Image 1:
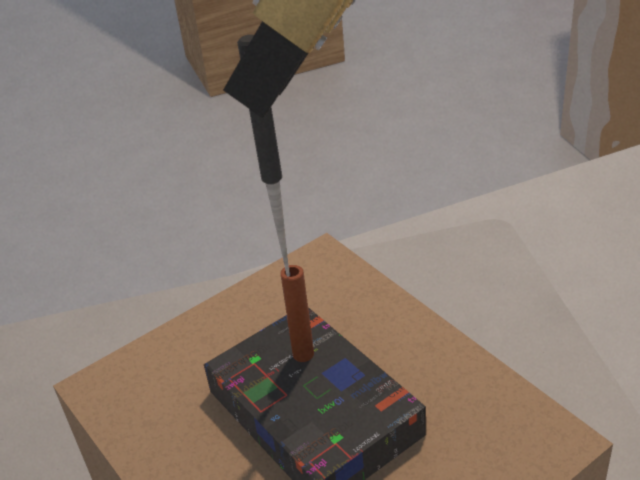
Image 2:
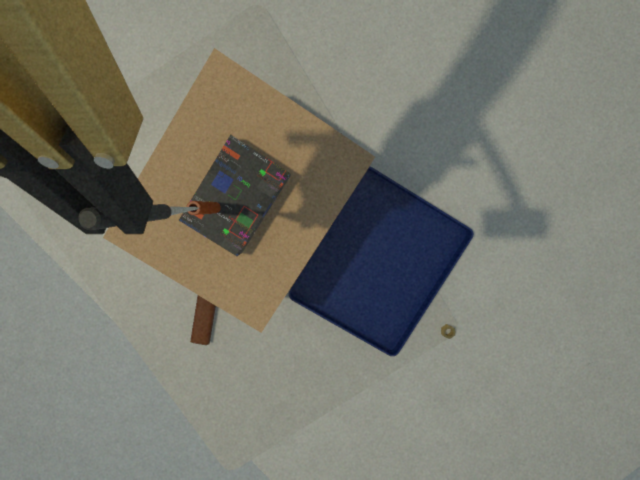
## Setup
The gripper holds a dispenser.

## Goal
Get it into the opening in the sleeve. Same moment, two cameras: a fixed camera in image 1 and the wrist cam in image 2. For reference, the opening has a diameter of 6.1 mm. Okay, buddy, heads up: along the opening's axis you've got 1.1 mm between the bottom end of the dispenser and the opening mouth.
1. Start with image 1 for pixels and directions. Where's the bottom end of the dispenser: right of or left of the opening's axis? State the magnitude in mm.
Left, 1.7 mm

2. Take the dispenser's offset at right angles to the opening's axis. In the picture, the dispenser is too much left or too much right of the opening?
Too much left

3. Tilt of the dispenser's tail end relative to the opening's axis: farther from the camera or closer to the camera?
Farther

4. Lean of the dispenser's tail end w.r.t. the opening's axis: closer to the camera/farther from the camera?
Farther

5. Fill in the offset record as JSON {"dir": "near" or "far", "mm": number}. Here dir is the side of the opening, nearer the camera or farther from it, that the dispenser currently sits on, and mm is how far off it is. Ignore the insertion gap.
{"dir": "near", "mm": 3.3}

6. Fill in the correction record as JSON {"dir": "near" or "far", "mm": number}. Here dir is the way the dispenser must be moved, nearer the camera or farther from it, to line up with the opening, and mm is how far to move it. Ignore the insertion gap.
{"dir": "far", "mm": 3.3}

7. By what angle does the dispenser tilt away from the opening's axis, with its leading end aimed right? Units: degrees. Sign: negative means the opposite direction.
1.0
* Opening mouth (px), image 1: [291, 271]
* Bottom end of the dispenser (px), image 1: [288, 275]
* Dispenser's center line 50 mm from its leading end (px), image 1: [271, 172]
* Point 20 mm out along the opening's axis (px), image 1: [286, 234]
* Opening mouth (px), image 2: [193, 207]
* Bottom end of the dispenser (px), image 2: [198, 208]
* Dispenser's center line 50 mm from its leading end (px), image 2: [162, 211]
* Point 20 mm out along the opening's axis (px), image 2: [181, 208]
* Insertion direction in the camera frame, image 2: [-0.03, -0.11, 0.99]
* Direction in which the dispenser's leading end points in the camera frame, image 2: [0.00, -0.14, 0.99]
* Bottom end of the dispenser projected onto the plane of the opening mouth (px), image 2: [198, 208]
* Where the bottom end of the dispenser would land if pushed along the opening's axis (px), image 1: [288, 277]

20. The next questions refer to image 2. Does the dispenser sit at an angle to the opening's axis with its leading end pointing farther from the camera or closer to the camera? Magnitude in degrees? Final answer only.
Closer, 1.6 degrees

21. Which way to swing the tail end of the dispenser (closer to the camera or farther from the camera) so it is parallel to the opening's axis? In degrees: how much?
Closer, 1.6 degrees

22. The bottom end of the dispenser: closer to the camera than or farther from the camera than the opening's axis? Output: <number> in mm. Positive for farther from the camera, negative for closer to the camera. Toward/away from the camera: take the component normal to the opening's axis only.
-3.7

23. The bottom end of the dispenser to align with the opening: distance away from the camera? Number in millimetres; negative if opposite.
3.7
